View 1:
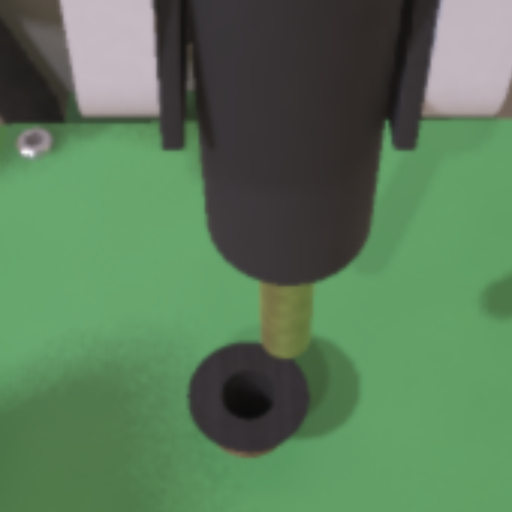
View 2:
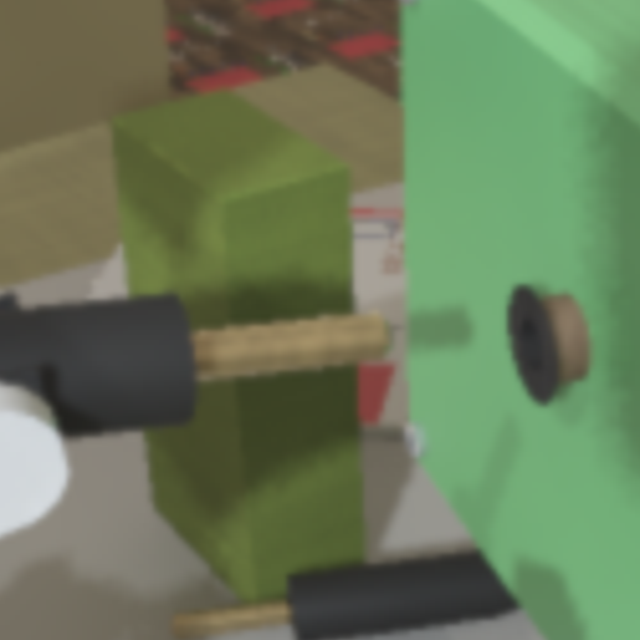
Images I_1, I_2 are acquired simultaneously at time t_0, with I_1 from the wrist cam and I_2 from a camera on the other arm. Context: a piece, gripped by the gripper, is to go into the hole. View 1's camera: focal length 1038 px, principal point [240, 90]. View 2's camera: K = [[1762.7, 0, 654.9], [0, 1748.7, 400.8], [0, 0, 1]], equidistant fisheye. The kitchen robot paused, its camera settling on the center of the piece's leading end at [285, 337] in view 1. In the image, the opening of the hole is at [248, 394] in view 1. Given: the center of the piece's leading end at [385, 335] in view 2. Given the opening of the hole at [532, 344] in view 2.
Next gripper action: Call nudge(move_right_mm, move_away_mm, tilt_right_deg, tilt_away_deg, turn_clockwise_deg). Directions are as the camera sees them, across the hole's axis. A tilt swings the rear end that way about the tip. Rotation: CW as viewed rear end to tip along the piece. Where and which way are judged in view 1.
nudge(-2.9, 1.9, 1, 6, 0)
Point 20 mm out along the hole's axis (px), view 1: [249, 256]
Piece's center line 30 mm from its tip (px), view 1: [291, 95]
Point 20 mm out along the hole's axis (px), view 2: [309, 390]
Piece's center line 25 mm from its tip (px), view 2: [94, 368]
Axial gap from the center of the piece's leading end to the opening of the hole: 12.2 mm
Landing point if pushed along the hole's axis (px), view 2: [519, 309]
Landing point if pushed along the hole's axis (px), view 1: [281, 415]
